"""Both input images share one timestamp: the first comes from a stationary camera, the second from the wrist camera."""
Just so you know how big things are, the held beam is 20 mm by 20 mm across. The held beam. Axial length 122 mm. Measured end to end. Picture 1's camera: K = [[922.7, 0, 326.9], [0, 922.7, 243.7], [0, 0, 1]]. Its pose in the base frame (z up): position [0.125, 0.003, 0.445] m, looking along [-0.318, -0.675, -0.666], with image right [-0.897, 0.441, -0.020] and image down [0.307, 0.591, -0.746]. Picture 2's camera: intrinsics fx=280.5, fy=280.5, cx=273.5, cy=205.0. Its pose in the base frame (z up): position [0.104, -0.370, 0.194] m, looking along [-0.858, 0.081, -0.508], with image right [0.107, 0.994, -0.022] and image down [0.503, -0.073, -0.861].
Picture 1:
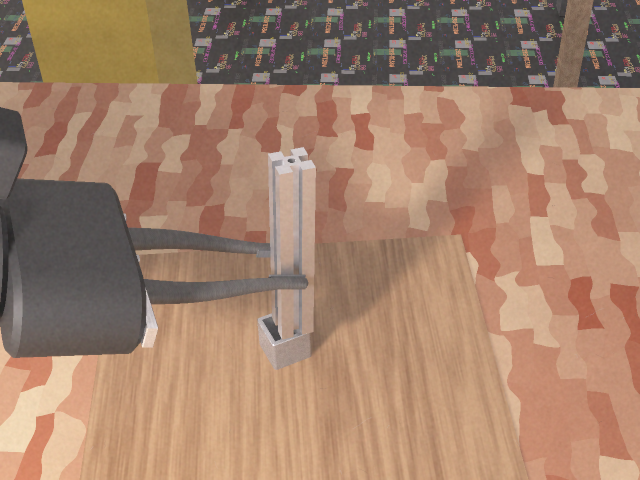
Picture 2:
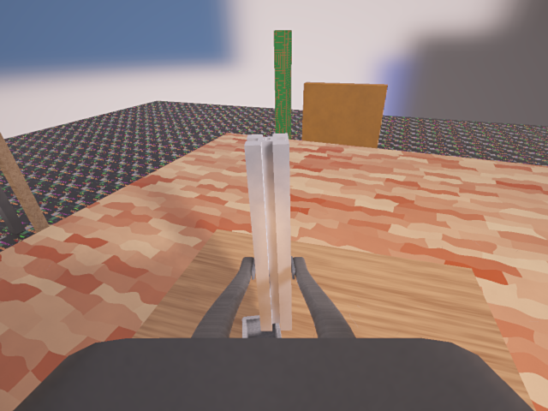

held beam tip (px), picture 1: (292, 324)
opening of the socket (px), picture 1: (283, 325)
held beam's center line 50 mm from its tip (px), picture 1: (292, 263)
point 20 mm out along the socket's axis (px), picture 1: (281, 302)
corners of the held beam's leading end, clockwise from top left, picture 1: (271, 317), (302, 310), (313, 332), (281, 339)
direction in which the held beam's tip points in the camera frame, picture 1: [-0.02, 0.77, 0.64]
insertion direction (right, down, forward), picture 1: [0.02, 0.75, 0.67]
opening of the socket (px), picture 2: (261, 330)
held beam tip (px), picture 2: (276, 317)
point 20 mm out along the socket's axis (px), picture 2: (260, 311)
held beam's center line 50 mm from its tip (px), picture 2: (273, 259)
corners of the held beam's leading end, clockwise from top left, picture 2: (262, 306), (290, 305), (291, 330), (260, 331)
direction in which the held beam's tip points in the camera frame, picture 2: [0.04, 0.88, 0.46]
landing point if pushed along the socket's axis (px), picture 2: (276, 326)
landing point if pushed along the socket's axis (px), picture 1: (293, 335)
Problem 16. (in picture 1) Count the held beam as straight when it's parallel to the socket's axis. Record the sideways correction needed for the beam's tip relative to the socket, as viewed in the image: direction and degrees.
Right, 2°
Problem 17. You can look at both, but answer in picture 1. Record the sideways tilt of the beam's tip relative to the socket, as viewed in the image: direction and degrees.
Left, 2°
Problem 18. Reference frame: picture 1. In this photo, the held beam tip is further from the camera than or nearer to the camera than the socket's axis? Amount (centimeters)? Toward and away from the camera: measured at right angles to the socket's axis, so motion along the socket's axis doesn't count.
nearer, 0.93 cm
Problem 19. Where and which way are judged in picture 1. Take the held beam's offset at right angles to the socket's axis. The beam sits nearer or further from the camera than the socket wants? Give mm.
Nearer, 9.3 mm.
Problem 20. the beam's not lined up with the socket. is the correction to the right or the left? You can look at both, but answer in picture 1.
to the left
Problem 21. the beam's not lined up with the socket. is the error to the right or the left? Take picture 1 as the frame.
to the right
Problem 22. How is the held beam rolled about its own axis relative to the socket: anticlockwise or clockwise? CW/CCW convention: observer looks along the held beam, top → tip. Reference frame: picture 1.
clockwise
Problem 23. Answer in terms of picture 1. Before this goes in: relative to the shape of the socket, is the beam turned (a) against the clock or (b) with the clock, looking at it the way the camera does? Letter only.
b
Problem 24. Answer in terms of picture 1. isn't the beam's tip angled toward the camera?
yes
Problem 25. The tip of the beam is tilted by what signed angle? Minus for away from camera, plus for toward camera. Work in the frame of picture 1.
+2°
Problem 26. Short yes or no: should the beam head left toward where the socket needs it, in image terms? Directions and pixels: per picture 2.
Yes
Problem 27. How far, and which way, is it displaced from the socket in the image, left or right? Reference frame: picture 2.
10.6 mm right
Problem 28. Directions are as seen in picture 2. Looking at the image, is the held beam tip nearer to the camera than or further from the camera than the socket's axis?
further
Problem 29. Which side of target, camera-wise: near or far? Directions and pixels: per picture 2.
Far.
